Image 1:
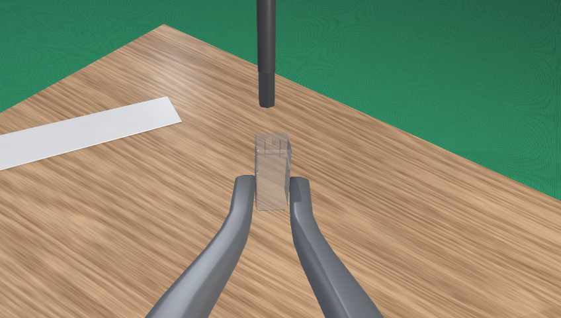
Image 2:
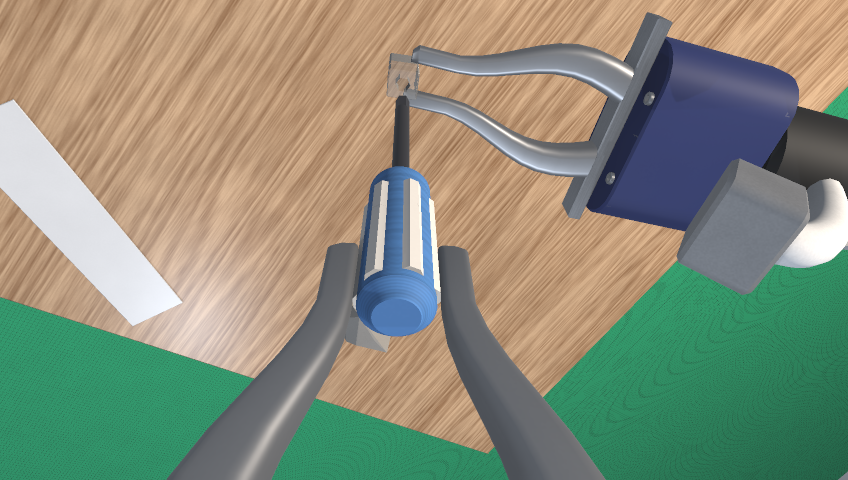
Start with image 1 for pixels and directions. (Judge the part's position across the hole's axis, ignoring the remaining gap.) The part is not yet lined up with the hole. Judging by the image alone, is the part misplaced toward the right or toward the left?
Toward the left
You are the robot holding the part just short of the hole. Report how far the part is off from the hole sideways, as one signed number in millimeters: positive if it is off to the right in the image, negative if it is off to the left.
-2.1 mm
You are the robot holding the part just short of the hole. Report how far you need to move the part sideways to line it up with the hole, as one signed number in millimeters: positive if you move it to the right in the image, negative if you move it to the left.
+2.1 mm
